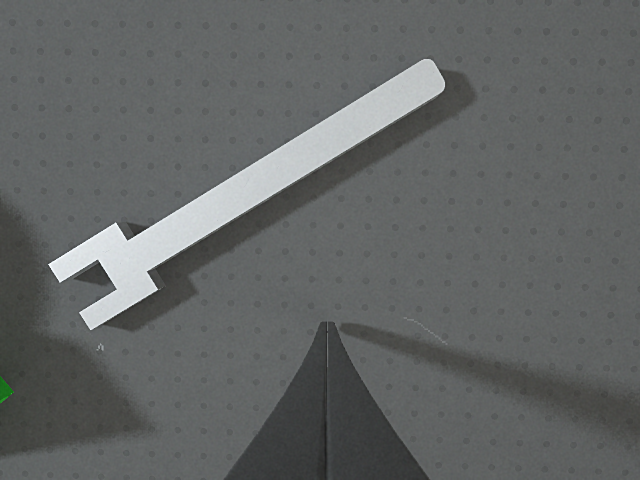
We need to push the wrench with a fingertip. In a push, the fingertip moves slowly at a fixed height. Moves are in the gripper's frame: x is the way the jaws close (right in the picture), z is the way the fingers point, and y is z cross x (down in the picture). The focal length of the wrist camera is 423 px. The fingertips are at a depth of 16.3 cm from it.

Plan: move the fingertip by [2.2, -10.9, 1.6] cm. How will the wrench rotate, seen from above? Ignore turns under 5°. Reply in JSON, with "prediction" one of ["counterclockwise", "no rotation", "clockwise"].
{"prediction": "counterclockwise"}

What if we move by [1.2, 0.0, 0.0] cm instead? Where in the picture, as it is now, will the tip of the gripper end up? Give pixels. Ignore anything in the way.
[358, 324]

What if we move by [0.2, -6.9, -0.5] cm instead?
[327, 140]

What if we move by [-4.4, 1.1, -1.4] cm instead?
[206, 371]

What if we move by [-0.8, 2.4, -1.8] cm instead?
[306, 410]

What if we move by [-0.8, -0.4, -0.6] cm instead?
[304, 322]
